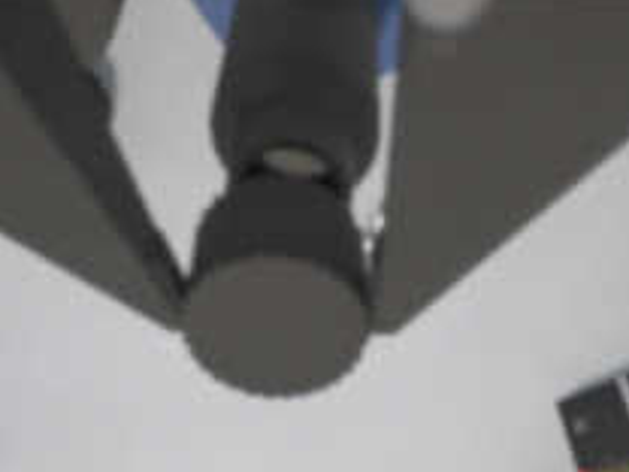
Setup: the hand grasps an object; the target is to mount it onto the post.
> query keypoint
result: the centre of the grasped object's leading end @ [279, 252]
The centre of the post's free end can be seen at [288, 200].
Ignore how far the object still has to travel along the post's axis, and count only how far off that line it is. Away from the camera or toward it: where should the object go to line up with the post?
Away from it
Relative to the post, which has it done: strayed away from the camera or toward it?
toward
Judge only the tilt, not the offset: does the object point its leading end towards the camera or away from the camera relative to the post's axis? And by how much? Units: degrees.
Away, 1°
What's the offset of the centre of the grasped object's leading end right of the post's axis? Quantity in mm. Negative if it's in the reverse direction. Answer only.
-1
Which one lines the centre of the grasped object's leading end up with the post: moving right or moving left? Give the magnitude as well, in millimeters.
Right, 1 mm
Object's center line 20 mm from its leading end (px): [275, 330]
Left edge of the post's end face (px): [226, 191]
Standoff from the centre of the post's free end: 21 mm
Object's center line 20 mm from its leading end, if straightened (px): [271, 332]
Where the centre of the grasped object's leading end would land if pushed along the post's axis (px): [287, 180]
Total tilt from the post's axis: 2°
